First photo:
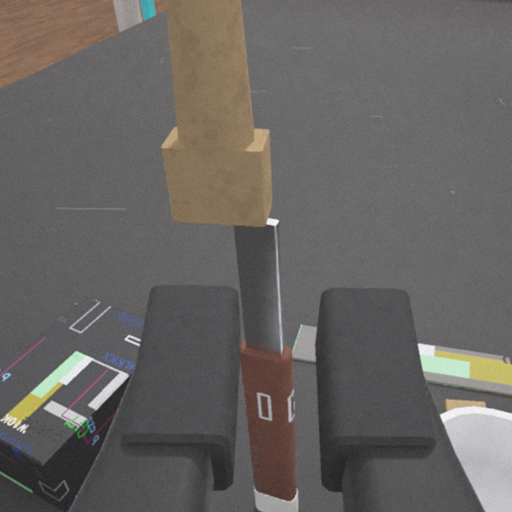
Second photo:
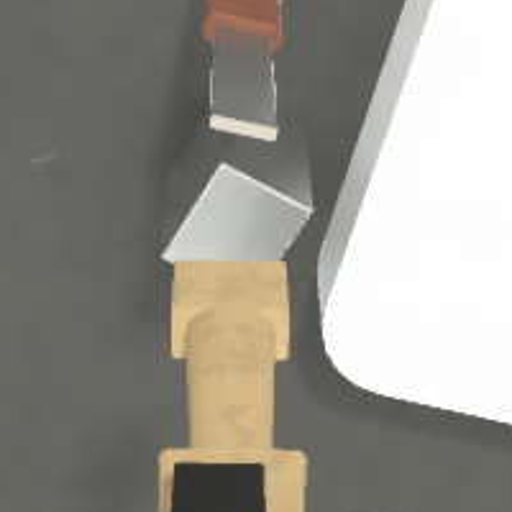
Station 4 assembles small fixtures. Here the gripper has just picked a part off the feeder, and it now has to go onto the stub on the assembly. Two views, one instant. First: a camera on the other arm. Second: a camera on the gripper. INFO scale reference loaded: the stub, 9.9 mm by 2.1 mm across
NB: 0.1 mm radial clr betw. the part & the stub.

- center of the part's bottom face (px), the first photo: (223, 212)
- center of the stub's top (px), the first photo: (255, 219)
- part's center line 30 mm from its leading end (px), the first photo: (206, 33)
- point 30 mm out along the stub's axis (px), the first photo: (245, 80)
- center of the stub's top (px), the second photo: (243, 128)
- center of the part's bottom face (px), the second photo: (229, 284)
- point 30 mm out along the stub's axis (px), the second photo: (244, 222)
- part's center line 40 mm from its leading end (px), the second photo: (231, 445)
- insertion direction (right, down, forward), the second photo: [0.00, -0.51, 0.86]
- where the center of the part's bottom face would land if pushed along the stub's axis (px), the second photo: (230, 240)
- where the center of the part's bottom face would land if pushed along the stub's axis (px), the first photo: (230, 273)
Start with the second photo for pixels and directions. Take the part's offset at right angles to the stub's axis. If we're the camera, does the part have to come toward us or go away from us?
toward us
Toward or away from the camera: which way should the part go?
Toward the camera
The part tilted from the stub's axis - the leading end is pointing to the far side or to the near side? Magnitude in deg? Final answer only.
far side, 1°
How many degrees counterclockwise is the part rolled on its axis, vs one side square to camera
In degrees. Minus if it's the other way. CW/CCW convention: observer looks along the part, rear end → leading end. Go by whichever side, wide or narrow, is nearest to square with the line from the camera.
-2
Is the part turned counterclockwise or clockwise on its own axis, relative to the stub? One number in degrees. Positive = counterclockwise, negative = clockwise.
12
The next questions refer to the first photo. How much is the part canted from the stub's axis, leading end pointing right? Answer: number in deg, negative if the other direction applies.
-1
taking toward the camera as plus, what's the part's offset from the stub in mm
+17.8 mm
